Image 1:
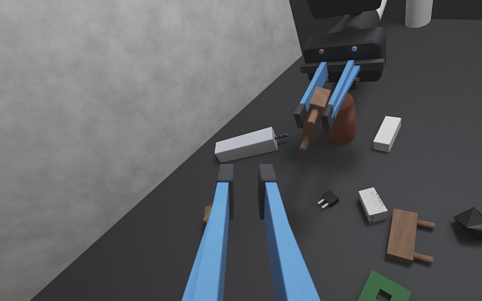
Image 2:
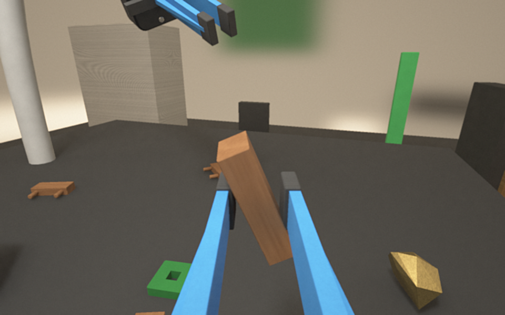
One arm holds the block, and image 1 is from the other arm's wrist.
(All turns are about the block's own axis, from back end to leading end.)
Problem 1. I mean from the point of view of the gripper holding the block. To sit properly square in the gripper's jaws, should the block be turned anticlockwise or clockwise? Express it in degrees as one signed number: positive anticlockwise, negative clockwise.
-22
